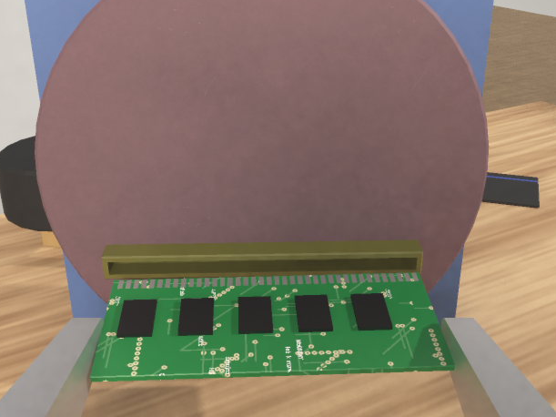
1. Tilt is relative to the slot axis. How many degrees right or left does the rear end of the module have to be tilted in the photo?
1.7° left.
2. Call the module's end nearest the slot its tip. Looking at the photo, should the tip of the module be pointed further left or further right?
It should be pointed further right.
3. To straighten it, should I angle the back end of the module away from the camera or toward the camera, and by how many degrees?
Toward the camera, 5.2 degrees
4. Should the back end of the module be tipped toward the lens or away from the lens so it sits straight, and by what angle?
Toward the lens, 5.2°
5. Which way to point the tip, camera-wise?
Away from the camera.
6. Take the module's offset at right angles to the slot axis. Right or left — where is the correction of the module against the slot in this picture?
Left
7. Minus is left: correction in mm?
-1.2 mm
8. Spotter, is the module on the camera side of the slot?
No
